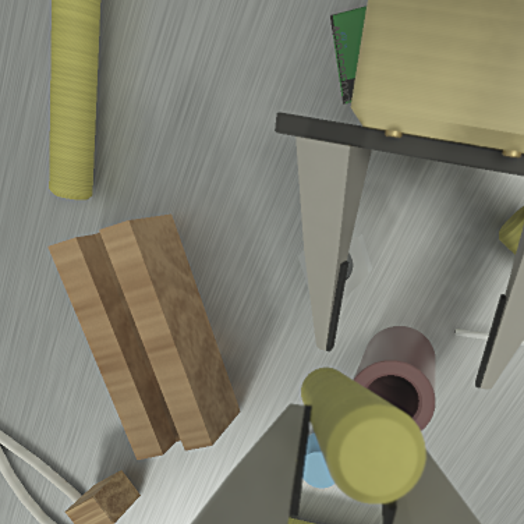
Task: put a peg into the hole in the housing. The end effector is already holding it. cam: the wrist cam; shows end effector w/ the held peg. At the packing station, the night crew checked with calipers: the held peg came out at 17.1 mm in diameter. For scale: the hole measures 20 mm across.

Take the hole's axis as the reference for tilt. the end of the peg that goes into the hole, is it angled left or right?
left

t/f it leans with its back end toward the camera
true

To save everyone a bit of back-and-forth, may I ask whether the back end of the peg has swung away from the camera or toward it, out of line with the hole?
Toward

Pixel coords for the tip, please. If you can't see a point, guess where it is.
[325, 391]

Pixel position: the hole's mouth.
[391, 402]

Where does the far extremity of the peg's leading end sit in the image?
[320, 409]

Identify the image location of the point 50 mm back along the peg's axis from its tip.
[342, 412]

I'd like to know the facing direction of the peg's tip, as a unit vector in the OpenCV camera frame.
[-0.08, -0.10, 0.99]

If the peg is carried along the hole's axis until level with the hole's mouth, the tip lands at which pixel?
[331, 380]
